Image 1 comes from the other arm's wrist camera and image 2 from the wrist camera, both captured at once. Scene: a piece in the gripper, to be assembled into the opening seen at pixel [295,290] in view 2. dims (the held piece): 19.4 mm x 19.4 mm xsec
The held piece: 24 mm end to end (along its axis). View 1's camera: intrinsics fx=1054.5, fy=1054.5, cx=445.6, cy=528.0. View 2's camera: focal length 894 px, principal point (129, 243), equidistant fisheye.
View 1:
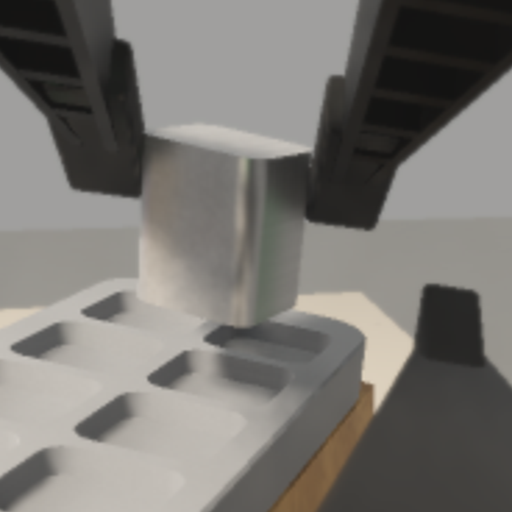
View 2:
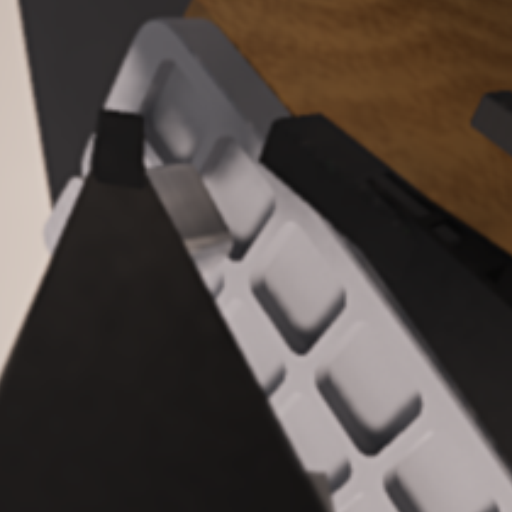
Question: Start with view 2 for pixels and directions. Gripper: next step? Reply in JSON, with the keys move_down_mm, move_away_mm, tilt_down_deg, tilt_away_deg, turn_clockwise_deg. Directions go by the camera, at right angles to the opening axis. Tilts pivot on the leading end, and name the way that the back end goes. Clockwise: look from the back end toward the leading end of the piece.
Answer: {"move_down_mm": 15.7, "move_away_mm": -9.1, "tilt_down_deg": 0, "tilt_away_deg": 0, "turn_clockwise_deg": -8}
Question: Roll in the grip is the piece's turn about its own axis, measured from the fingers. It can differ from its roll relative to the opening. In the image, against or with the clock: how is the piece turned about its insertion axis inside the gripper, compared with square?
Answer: with the clock
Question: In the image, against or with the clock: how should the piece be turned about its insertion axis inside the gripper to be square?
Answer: against the clock
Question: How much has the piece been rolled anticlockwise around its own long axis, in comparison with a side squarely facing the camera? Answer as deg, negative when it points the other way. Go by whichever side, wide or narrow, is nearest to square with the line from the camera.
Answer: 26
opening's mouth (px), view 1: (163, 424)
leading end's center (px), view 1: (219, 300)
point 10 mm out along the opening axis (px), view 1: (166, 359)
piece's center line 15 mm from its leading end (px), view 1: (226, 201)
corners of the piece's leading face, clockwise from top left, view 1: (128, 297), (197, 274), (303, 302), (244, 330)
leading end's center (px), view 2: (188, 228)
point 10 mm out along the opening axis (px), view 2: (256, 300)
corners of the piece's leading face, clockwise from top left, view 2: (188, 154), (237, 244), (187, 298), (144, 214)
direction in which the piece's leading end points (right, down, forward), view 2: [0.82, -0.16, 0.55]
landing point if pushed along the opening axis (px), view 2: (245, 217)
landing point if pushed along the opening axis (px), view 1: (213, 387)
